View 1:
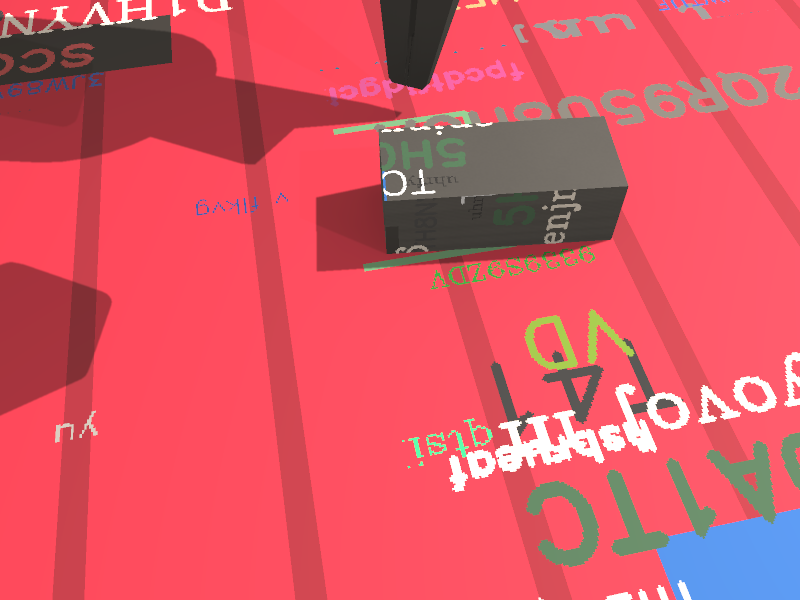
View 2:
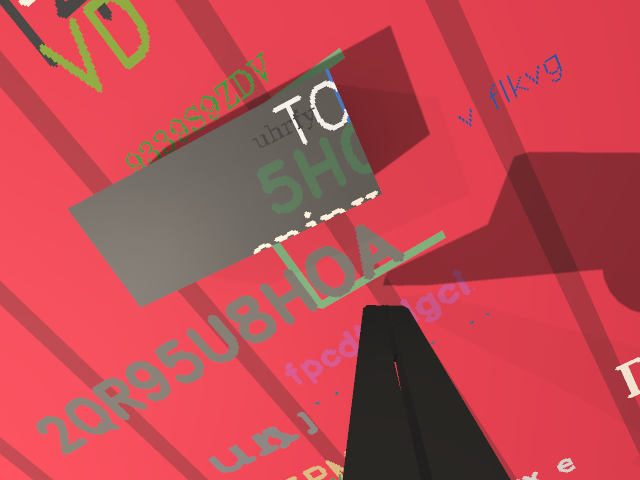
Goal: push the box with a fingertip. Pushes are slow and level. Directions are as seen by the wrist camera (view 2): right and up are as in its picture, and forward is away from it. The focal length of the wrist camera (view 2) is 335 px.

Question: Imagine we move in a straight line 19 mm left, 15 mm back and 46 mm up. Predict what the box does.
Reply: It slides, and turns counterclockwise by about 25° (seen from above).

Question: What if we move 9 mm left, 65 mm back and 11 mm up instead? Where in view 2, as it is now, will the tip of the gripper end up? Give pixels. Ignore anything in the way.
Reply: (409, 326)
